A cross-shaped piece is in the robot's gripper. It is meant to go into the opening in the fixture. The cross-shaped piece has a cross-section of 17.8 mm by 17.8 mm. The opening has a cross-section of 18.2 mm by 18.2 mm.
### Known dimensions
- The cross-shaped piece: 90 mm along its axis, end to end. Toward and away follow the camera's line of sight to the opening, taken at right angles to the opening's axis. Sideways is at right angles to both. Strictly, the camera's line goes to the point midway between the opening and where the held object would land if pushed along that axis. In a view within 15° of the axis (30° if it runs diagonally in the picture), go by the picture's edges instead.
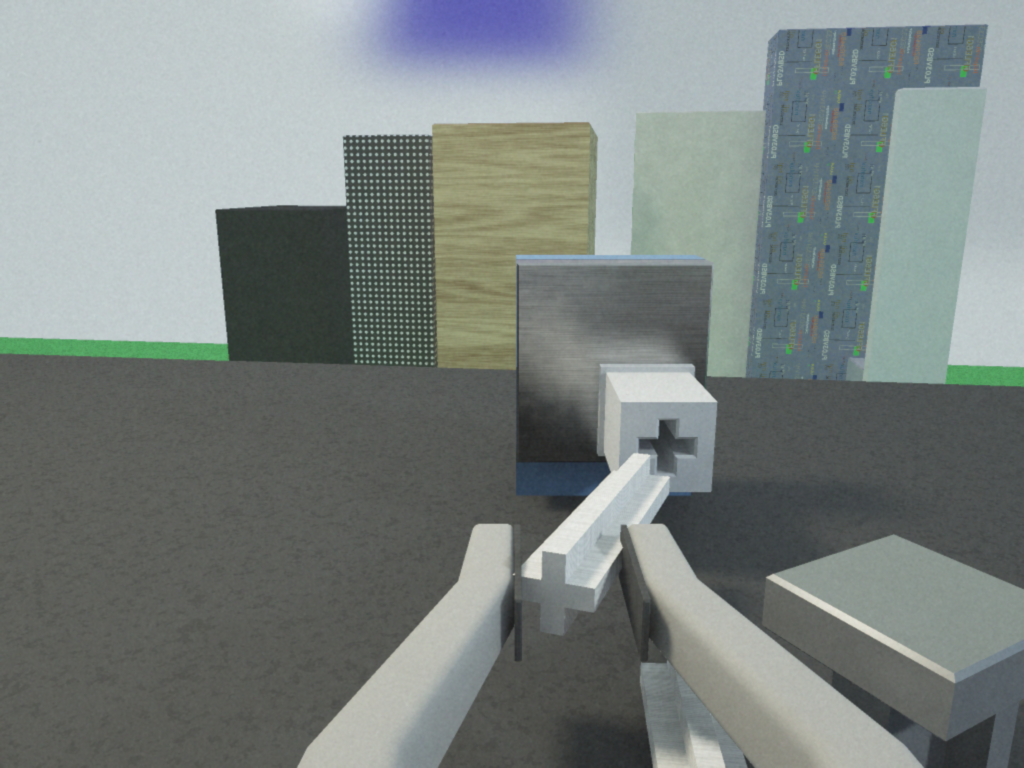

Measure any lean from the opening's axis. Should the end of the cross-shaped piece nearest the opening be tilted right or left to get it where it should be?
left
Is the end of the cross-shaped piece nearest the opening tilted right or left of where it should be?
right
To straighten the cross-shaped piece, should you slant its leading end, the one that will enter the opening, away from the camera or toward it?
toward
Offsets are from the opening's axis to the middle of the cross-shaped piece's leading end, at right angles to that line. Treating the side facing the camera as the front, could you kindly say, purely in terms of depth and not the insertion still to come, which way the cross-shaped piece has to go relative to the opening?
Toward the front
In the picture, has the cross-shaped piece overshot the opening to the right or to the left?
It has overshot to the left.
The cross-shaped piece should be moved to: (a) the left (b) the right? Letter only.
b
